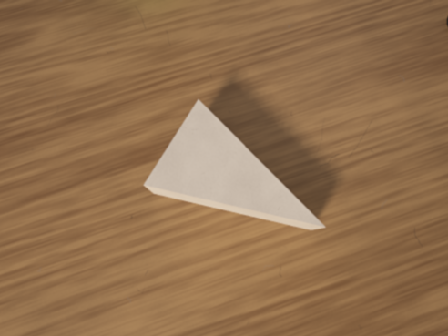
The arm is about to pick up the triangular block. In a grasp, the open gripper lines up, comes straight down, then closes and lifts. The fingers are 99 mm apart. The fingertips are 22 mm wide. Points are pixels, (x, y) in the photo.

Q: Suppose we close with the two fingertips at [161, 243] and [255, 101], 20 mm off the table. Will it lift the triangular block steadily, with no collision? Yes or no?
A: Yes
